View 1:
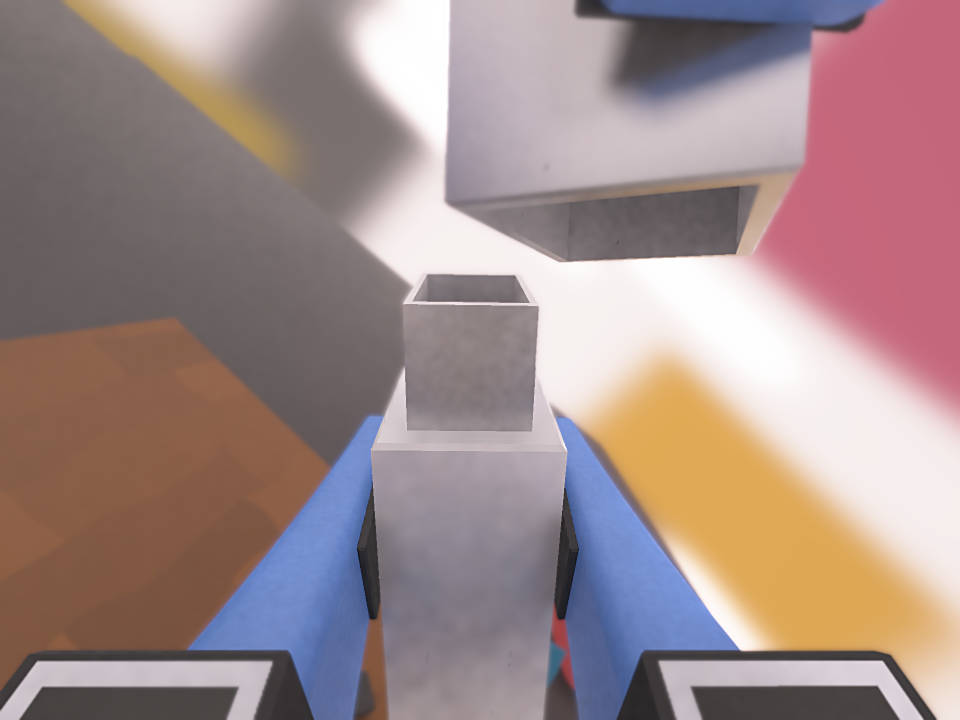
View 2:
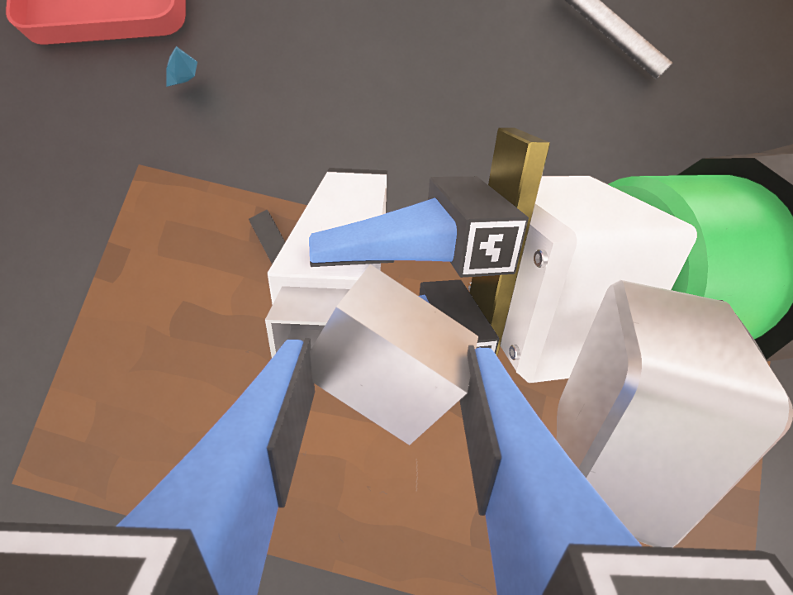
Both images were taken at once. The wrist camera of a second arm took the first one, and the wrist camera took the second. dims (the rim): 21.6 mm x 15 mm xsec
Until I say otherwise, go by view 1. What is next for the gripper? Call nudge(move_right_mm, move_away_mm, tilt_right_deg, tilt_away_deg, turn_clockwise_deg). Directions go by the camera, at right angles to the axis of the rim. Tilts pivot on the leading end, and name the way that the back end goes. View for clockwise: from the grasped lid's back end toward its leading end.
nudge(-15.5, 20.1, 1, -16, -27)

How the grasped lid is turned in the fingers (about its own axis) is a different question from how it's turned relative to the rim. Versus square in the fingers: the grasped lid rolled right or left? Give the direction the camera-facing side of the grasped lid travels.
left

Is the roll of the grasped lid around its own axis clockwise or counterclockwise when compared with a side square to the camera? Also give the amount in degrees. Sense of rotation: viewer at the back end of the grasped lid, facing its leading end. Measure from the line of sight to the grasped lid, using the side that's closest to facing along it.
8.6 degrees clockwise
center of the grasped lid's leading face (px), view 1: [629, 236]
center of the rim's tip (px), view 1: [471, 286]
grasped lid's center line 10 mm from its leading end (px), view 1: [634, 110]
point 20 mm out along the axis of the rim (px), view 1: [473, 116]
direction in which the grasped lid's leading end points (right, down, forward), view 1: [-0.03, 1.00, 0.05]
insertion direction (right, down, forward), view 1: [-0.02, 0.94, 0.33]
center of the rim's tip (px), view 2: [312, 345]
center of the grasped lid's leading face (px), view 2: [401, 329]
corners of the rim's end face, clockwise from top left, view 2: [265, 319], [354, 323], [355, 369], [273, 365]
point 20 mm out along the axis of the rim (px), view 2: [293, 408]
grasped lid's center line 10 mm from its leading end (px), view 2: [387, 358]
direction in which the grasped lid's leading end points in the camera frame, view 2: [0.29, -0.50, 0.82]
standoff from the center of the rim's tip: 8.4 mm
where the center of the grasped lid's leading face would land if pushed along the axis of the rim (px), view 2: [401, 307]
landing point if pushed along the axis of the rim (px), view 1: [617, 335]
